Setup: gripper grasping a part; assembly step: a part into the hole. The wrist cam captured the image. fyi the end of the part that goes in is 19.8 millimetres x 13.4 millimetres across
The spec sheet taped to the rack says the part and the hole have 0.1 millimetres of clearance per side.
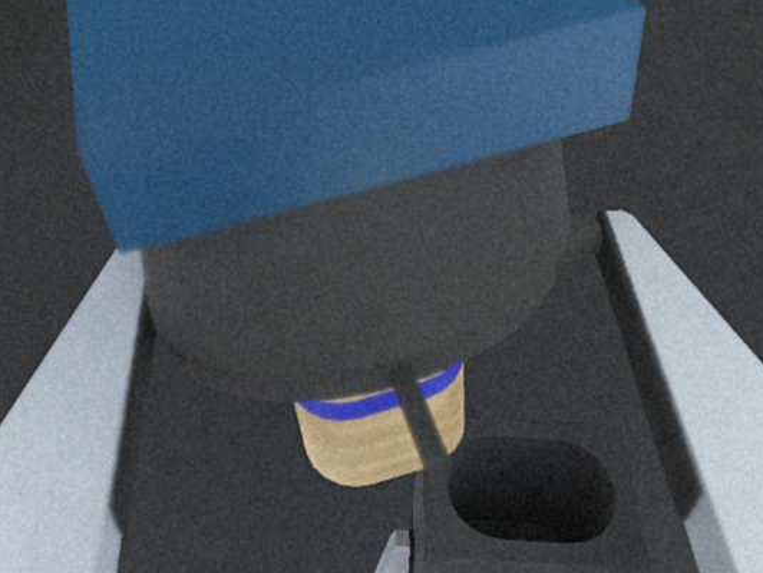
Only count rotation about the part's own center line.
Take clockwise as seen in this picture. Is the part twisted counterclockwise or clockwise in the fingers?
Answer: Counterclockwise
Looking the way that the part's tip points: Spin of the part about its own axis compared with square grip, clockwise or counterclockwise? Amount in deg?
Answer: Counterclockwise, 13.3 degrees
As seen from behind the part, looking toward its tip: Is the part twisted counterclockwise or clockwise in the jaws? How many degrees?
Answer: Counterclockwise, 13.3 degrees
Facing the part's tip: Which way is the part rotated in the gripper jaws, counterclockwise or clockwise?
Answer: Clockwise
